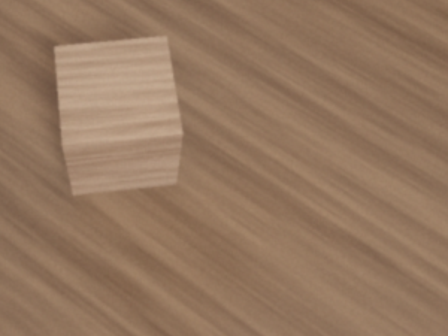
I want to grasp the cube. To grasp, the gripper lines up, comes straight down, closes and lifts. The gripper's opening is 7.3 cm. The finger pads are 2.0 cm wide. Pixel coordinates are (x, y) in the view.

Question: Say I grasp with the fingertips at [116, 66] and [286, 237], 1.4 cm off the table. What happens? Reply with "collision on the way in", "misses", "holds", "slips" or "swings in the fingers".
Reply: collision on the way in
